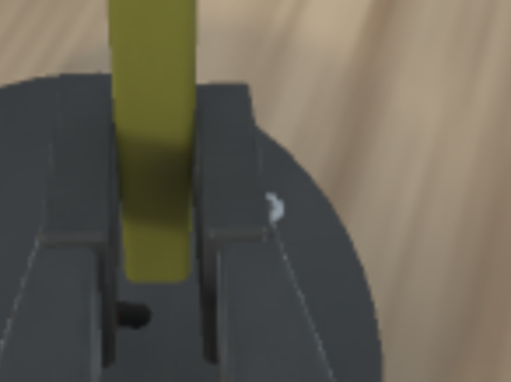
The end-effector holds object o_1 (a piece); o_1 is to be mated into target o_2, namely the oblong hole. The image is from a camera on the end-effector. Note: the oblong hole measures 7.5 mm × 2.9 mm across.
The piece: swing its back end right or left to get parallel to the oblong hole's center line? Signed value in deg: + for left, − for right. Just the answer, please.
0

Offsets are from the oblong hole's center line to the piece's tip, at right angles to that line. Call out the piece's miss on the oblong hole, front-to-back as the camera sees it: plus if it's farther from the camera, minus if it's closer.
+1 mm

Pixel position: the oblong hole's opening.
x=118, y=314

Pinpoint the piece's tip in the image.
x=157, y=271

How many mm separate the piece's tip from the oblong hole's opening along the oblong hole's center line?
8 mm

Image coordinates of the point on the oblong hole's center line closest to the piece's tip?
x=116, y=285

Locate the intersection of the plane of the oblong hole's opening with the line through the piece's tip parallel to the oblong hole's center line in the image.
x=158, y=300
